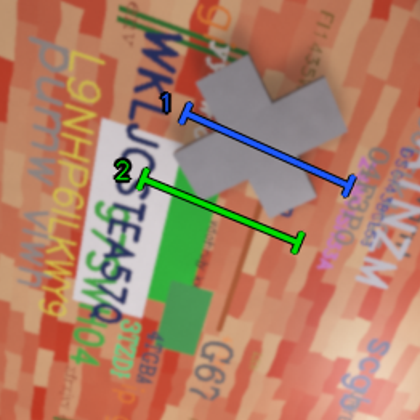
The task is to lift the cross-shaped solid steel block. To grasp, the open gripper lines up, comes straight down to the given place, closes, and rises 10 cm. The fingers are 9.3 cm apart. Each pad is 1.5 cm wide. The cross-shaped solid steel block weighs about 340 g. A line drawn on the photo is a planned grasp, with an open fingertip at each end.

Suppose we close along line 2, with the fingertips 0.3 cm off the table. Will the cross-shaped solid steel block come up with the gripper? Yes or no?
No
